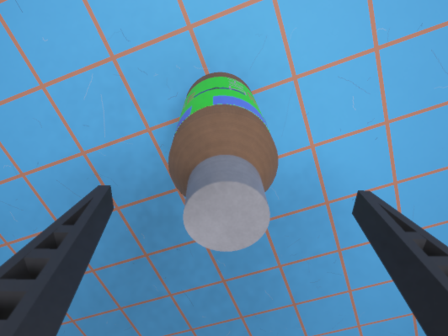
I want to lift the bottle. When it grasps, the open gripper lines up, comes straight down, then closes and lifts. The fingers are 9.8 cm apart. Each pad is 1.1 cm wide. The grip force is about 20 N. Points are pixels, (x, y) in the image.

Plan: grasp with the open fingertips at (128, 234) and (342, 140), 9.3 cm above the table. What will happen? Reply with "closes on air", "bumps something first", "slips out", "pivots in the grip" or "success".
success
